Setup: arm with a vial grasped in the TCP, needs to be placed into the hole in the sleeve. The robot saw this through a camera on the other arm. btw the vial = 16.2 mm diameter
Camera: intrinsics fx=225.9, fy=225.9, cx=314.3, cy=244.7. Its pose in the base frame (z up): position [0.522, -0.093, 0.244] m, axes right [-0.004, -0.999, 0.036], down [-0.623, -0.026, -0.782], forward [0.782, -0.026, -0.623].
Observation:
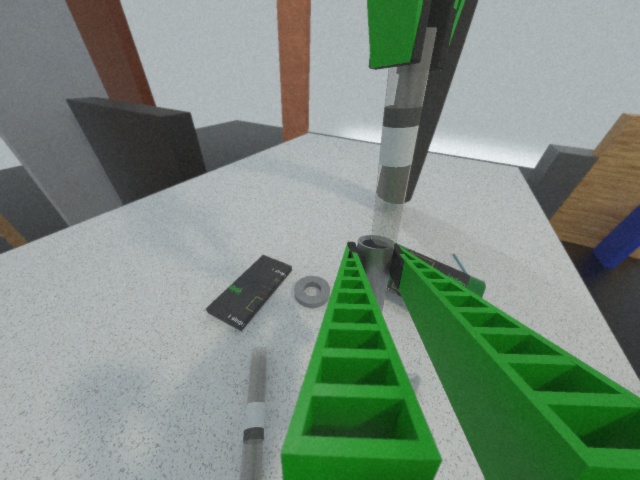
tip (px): (383, 239)
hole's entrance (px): (375, 241)
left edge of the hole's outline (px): (362, 240)
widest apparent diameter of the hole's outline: 27 px
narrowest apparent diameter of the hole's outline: 10 px
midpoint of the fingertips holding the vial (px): (406, 69)
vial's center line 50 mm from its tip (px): (395, 161)
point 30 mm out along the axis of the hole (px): (382, 196)
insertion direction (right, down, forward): [-0.01, 0.91, 0.42]
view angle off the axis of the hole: 66.9°
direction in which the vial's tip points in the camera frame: [0.07, 0.80, 0.60]
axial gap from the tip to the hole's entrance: 1.7 mm
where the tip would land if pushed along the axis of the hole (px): (383, 242)
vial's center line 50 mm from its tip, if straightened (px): (396, 157)
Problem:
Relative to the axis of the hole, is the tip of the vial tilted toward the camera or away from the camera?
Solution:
away
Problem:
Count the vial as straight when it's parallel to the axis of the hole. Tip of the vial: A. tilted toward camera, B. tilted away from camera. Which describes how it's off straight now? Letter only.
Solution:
B
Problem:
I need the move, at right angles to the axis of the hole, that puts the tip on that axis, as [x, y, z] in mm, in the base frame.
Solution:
[0.9, 4.7, -0.3]
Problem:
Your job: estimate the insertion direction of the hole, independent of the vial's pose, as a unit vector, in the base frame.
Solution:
[-0.23, -0.02, -0.97]
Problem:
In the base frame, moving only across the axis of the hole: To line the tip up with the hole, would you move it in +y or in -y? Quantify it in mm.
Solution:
+y, 4.7 mm
